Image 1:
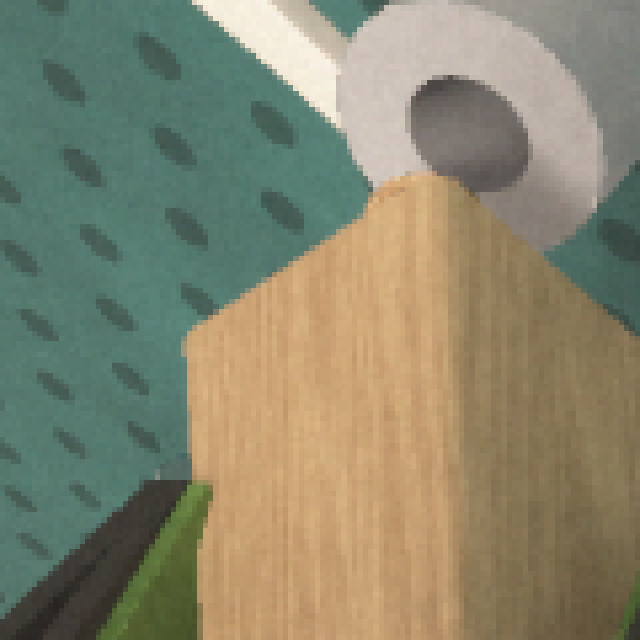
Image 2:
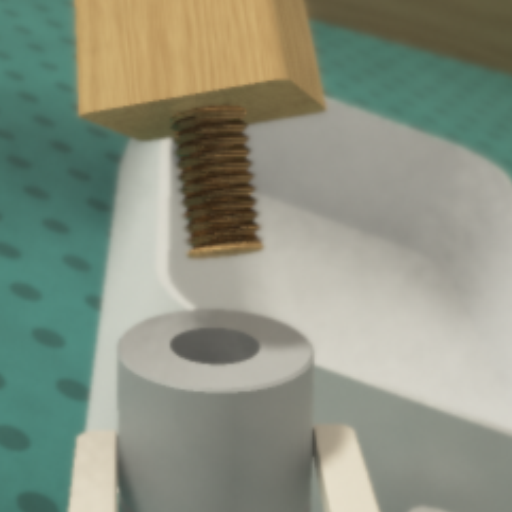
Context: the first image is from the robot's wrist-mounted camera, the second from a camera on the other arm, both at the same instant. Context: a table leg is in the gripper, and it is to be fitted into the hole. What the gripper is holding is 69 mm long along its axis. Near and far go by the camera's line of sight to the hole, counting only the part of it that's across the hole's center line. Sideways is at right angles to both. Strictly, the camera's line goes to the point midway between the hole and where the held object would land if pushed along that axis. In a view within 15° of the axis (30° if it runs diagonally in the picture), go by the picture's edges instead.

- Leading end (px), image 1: (426, 216)
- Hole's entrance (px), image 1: (468, 135)
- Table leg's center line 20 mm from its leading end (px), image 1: (433, 373)
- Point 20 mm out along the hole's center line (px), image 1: (366, 236)
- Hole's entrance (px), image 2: (214, 345)
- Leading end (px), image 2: (225, 254)
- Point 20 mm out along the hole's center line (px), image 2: (215, 191)
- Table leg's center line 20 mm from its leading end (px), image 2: (205, 96)
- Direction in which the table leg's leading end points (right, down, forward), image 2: [0.10, 0.97, -0.22]
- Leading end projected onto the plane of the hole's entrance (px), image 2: (225, 338)
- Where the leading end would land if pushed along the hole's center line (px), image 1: (480, 161)

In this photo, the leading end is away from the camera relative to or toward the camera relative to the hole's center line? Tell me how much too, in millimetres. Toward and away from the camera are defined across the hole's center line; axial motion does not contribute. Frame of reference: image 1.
Away, 1 mm

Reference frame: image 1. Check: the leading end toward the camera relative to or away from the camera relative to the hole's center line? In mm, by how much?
Away, 1 mm

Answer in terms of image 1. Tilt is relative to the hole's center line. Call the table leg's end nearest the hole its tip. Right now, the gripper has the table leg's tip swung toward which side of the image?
Left

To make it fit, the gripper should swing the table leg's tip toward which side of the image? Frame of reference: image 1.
Right
